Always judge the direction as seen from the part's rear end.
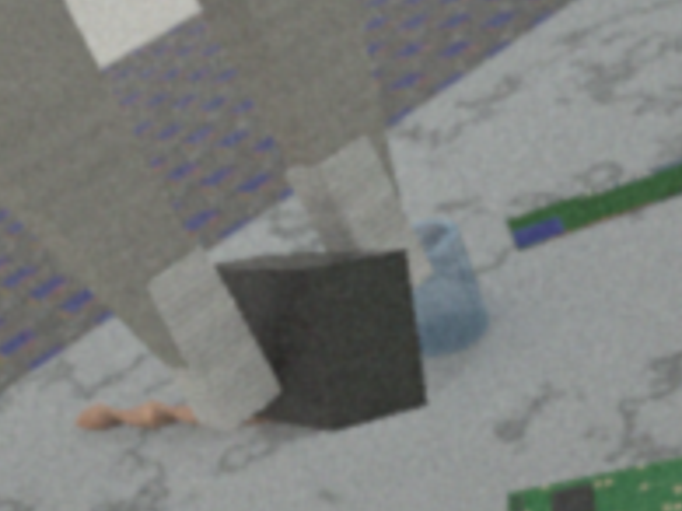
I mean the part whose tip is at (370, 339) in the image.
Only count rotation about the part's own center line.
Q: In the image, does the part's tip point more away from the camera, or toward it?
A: Toward

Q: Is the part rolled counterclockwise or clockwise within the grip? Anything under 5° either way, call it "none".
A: Counterclockwise
